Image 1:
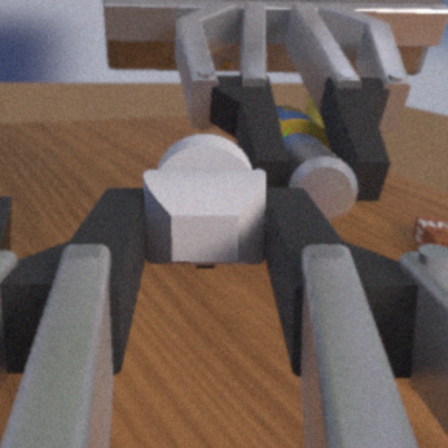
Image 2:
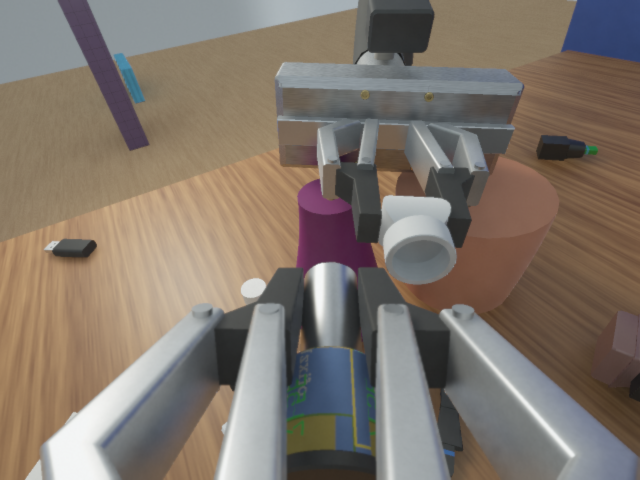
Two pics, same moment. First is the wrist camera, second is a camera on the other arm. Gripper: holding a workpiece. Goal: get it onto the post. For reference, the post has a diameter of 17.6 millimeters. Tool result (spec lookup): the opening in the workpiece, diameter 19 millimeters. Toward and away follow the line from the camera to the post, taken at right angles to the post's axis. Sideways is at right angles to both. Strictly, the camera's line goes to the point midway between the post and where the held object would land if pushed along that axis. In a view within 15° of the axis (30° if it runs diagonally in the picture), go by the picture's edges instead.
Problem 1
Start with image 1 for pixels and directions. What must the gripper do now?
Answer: Tilt the workpiece's back end 3.6° right, pivoting on its leading end. Shift the workpiece 25 mm right and 18 mm to the far side. Then guide it straight on.
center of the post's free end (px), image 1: (324, 193)
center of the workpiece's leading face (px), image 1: (204, 180)
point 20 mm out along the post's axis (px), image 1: (349, 222)
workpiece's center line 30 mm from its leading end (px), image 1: (204, 234)
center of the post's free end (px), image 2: (330, 275)
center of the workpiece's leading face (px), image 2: (420, 261)
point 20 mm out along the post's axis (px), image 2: (330, 235)
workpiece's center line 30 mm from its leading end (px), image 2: (409, 209)
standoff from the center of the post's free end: 3 mm
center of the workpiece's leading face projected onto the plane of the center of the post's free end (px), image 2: (422, 268)
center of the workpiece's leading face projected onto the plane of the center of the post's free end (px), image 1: (203, 176)
